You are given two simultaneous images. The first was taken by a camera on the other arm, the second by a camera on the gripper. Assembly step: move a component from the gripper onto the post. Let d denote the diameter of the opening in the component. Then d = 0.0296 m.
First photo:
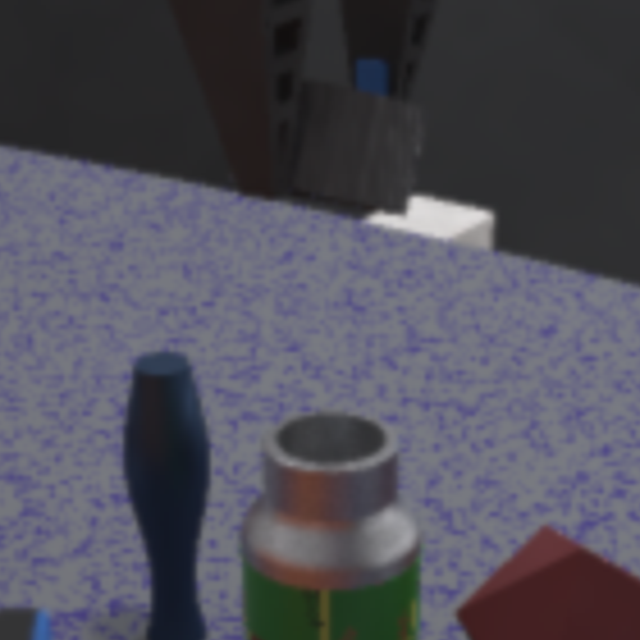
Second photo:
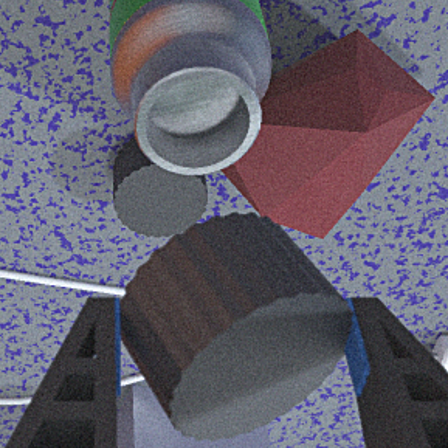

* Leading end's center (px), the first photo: (317, 197)
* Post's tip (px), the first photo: (331, 438)
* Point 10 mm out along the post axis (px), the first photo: (331, 393)
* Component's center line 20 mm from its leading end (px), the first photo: (339, 95)
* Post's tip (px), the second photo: (197, 125)
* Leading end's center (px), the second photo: (204, 290)
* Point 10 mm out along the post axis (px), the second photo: (201, 153)
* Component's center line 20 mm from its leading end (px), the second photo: (263, 371)
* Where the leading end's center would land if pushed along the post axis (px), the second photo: (184, 120)
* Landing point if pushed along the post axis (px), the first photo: (318, 442)

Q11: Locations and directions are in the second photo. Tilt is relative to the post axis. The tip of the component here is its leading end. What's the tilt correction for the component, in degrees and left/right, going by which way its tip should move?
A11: 24° right

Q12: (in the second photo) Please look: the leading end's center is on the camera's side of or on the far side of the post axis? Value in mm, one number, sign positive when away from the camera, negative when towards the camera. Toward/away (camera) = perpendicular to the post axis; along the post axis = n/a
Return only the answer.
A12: -1.8

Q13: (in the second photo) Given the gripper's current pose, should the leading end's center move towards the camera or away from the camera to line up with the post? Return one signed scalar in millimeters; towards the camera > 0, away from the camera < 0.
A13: -1.8

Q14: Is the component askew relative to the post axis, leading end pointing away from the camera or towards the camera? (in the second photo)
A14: Towards

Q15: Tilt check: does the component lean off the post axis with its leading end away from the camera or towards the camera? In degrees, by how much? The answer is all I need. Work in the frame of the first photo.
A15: Towards, 21 degrees

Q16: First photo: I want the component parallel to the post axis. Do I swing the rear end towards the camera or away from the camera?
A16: Towards
